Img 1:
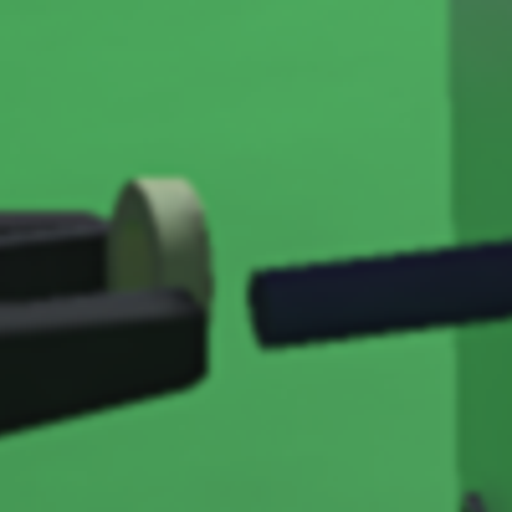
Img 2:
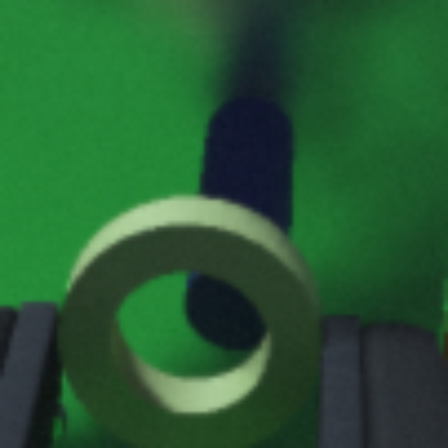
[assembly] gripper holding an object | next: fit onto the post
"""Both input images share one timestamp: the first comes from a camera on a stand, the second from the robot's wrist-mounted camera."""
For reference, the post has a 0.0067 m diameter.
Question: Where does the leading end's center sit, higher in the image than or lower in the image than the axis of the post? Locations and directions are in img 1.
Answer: Higher

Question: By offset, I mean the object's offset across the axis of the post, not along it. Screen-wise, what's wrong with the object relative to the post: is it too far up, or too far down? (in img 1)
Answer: It's too far up on the screen.

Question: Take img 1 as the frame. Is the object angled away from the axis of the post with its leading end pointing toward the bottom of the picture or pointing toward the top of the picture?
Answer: Down

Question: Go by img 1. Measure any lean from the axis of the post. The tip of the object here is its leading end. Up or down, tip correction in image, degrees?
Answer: Up 5°

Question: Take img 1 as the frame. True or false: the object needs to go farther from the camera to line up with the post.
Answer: False
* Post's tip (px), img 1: x=259, y=310
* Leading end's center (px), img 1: x=185, y=276
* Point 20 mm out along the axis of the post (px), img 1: x=10, y=341
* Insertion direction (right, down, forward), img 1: [0.89, -0.14, 0.44]
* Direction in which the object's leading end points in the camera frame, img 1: [0.88, -0.05, 0.47]
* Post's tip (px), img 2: x=236, y=306
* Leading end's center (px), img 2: x=193, y=312
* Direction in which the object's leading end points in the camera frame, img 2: [0.01, -0.40, 0.91]
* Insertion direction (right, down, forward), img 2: [0.01, -0.49, 0.87]
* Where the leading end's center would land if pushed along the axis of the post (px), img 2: x=199, y=267
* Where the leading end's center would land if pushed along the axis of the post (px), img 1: x=248, y=268

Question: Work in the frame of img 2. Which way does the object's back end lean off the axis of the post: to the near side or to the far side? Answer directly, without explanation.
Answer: Near side

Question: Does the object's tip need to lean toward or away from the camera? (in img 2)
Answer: It needs to lean toward the camera.
